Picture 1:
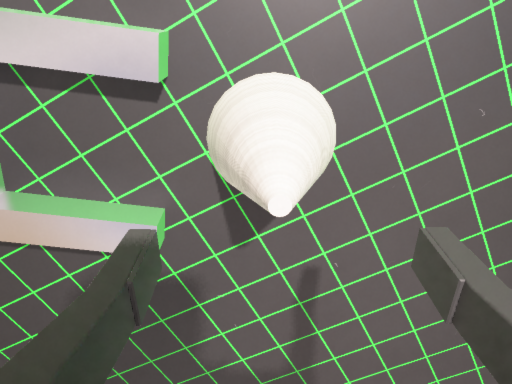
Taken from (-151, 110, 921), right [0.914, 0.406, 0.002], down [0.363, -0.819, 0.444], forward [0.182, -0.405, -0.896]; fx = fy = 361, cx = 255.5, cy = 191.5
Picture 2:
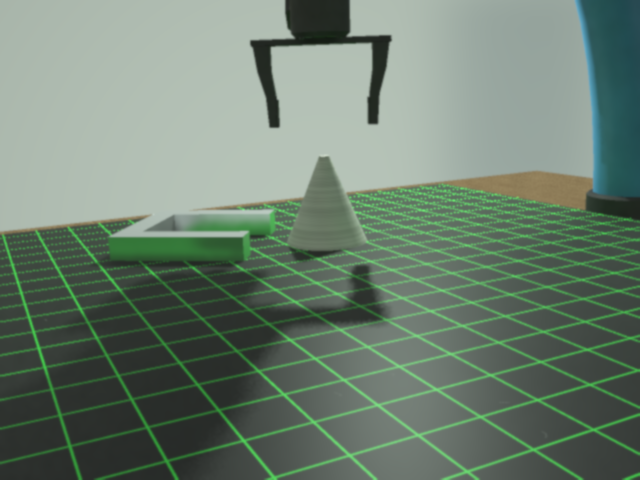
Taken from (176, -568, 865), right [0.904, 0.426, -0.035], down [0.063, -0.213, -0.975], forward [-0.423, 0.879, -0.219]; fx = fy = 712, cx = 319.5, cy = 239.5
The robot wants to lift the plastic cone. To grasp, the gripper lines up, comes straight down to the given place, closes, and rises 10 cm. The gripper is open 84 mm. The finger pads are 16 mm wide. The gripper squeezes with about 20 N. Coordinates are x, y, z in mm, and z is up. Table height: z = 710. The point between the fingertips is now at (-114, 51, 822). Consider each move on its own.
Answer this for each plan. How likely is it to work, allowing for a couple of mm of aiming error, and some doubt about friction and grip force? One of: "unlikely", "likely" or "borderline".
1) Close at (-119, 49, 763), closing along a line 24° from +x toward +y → likely
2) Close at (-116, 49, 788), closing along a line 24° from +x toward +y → likely
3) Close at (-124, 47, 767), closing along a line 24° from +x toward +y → likely
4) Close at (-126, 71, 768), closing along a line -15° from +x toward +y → unlikely
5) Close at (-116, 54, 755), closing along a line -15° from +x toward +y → likely
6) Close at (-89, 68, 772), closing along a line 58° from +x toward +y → borderline
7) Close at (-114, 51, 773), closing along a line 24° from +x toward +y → likely
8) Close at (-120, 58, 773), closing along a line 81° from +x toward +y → likely
